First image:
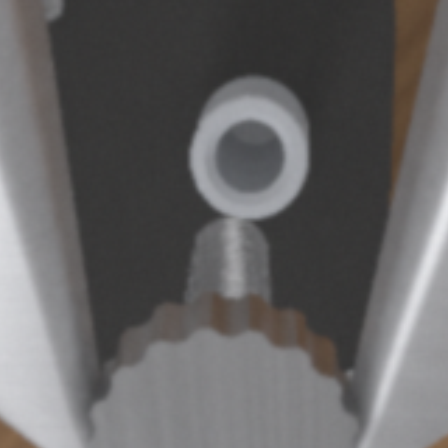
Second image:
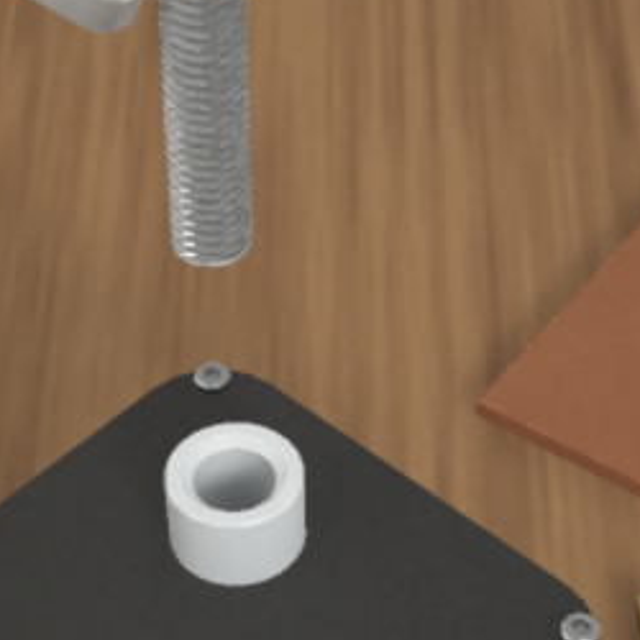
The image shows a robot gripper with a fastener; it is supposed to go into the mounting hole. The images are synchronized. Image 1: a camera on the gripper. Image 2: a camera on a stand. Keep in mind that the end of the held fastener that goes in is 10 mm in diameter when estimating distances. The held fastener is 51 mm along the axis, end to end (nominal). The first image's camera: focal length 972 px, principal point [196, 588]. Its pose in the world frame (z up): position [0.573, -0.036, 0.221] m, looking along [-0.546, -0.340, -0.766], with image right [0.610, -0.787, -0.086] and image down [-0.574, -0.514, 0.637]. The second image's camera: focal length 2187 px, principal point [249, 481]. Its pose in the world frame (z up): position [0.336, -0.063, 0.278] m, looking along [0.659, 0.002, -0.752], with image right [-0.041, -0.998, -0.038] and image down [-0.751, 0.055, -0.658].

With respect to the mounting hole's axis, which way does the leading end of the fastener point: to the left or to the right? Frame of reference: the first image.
Left
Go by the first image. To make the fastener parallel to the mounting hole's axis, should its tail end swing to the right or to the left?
Left
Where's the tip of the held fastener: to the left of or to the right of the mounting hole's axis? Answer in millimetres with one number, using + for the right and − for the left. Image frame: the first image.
-0.8
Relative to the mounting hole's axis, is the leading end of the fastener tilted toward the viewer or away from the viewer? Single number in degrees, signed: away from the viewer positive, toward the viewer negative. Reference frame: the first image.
+2
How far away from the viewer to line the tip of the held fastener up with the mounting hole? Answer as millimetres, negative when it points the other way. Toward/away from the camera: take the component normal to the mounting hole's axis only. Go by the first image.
+0.4
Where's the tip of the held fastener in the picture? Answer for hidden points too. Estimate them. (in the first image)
[229, 254]
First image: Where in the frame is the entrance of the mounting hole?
[249, 160]
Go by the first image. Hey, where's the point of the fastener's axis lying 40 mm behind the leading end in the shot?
[224, 400]
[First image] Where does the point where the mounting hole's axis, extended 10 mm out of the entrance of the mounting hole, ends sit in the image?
[246, 179]
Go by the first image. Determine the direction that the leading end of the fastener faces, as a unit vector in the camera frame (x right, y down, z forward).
[0.04, -0.62, 0.78]
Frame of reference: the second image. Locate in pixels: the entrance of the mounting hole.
[233, 472]
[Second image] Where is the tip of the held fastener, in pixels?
[211, 243]
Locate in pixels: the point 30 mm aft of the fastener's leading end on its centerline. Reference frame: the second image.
[203, 35]
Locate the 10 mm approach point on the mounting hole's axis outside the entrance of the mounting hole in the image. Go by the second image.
[230, 422]
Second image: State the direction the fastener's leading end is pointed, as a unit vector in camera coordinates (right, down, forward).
[0.02, 0.69, 0.72]
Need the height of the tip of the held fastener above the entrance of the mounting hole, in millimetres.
42.1 mm
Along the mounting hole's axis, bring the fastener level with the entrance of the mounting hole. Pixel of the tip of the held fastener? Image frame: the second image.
[227, 473]
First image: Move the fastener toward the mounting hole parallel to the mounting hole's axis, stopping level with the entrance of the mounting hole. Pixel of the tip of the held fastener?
[245, 156]
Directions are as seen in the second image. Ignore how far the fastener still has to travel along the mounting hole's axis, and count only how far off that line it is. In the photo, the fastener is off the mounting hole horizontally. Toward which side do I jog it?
The right side
